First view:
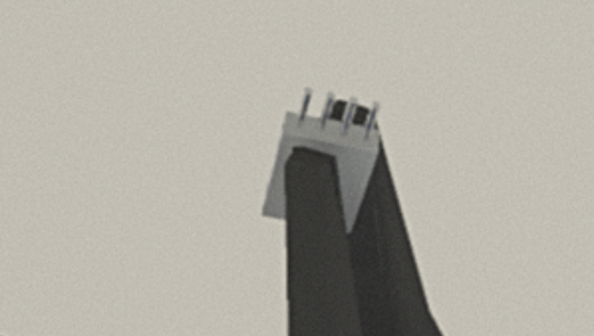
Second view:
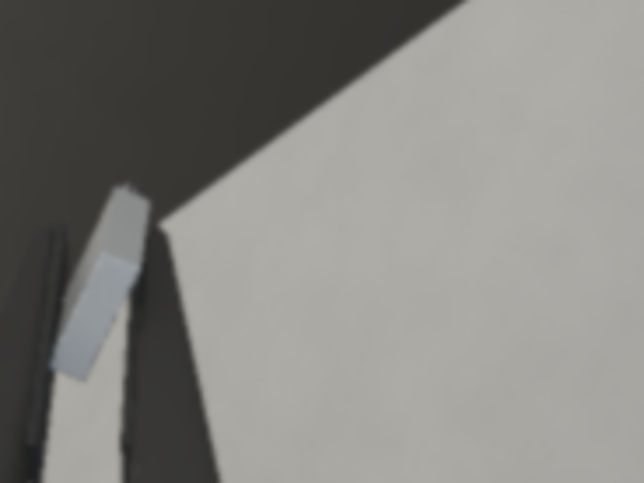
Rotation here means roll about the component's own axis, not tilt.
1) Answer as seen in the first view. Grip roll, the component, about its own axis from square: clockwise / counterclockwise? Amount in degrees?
Counterclockwise, 24.8 degrees

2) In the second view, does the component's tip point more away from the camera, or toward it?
Away

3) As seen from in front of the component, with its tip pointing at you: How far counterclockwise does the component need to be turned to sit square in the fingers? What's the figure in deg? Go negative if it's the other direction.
-24.8

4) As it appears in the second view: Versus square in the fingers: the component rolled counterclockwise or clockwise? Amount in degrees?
Clockwise, 24.8 degrees

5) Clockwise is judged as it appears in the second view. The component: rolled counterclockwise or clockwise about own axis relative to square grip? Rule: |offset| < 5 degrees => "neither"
Clockwise
